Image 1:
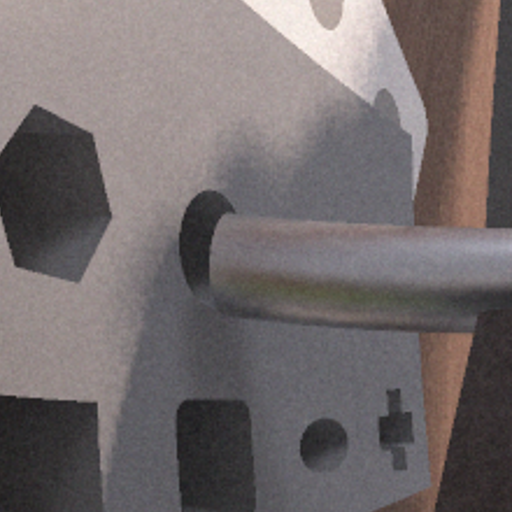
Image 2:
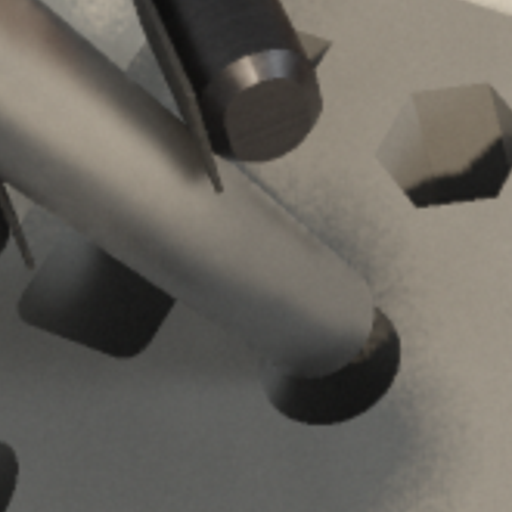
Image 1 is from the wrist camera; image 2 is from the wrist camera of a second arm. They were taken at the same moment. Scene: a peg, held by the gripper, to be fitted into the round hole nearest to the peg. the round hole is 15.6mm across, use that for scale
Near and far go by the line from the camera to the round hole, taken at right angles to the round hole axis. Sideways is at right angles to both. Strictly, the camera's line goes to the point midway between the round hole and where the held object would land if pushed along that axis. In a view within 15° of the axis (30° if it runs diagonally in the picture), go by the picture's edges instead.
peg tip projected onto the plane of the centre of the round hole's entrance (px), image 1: [203, 263]
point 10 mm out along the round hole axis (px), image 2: [312, 316]
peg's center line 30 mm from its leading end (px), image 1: [465, 280]
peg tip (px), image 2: [315, 318]

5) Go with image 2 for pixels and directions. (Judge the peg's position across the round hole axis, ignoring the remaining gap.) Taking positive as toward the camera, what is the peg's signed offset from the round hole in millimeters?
-3.3 mm

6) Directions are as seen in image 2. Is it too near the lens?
No
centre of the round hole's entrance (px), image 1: [214, 249]
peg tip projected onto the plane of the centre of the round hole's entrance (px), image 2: [322, 334]
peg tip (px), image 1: [227, 265]
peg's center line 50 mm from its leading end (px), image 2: [125, 172]
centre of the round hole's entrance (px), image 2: [330, 359]

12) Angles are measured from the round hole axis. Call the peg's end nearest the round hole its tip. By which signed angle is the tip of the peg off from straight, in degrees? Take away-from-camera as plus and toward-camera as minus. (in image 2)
+8°
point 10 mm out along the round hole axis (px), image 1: [279, 251]

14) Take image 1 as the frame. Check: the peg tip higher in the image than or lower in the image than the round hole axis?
lower

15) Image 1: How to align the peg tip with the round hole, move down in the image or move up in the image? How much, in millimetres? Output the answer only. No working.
up, 2.0 mm
